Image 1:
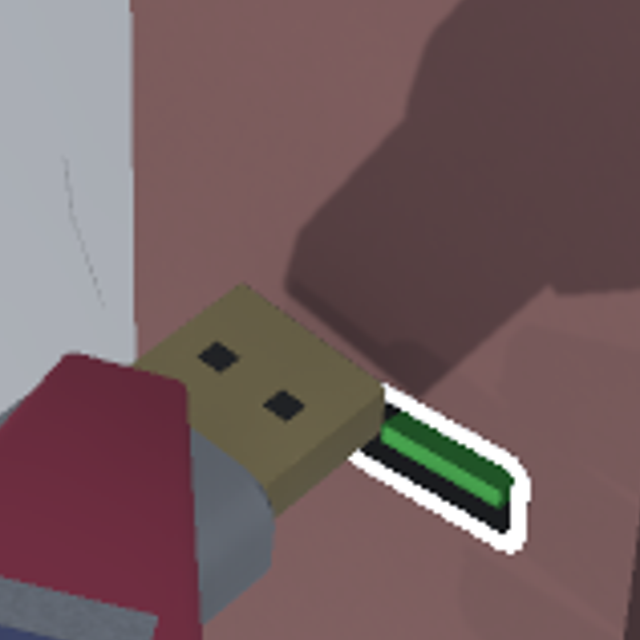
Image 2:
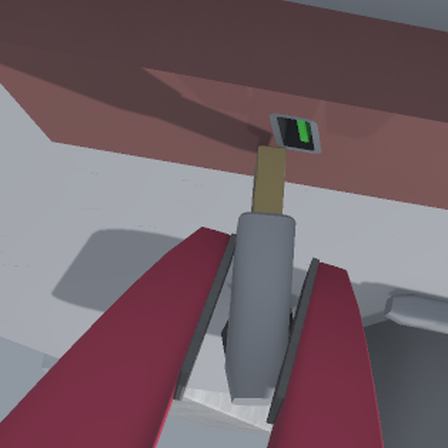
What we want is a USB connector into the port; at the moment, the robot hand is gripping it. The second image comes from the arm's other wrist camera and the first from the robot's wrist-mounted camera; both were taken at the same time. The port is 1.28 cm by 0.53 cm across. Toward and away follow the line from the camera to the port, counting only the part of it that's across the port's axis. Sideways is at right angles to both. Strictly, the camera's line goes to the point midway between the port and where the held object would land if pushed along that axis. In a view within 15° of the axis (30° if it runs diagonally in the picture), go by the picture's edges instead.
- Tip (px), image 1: (312, 356)
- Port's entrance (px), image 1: (432, 460)
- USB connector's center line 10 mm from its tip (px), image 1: (199, 444)
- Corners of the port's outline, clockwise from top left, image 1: (357, 382), (515, 472), (508, 538), (353, 448)
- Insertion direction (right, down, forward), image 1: [0.56, -0.45, 0.70]
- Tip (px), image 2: (270, 158)
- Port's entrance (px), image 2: (296, 134)
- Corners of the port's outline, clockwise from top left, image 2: (276, 115), (310, 121), (314, 151), (283, 145)
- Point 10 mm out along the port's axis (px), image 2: (283, 191)
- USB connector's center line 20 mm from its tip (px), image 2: (261, 272)
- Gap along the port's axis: 2.0 mm
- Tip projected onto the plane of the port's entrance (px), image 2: (272, 147)
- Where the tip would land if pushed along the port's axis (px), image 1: (334, 342)
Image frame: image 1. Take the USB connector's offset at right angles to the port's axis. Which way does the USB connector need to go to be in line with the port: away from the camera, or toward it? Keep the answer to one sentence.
It needs to go toward the camera.
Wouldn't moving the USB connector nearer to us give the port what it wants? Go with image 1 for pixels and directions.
Yes
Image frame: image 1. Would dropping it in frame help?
Yes
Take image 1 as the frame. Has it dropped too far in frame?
No
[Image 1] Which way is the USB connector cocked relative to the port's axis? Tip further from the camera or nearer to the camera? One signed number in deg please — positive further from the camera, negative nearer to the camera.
-5.8
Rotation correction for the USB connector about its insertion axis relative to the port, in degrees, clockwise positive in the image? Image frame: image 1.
-10.2
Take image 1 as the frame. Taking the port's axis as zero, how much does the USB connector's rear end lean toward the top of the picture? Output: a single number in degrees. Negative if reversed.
-5.1
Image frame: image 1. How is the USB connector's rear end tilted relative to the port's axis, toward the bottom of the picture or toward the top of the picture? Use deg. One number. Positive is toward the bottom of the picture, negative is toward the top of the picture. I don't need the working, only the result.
5.1
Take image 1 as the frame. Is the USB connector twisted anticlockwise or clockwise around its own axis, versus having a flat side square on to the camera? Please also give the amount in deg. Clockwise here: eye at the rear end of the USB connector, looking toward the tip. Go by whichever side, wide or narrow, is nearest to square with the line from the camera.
27.8° anticlockwise
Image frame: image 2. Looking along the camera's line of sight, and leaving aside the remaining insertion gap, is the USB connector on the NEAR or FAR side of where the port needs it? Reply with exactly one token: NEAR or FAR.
FAR
